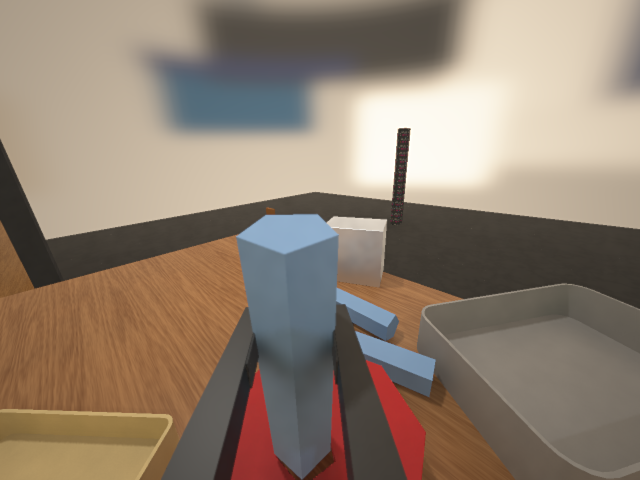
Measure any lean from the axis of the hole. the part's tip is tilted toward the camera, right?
no
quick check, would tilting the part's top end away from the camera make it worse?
no
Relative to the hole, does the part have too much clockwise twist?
No.
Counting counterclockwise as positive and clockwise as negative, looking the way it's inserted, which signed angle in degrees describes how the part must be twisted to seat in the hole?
-7°
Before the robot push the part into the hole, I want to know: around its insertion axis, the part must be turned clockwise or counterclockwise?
Clockwise
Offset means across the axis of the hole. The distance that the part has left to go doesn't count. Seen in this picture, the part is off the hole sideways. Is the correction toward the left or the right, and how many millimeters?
Toward the right, 2.0 mm
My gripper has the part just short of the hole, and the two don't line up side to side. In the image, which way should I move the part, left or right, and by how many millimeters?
Right, 2.0 mm
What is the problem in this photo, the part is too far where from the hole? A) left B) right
A
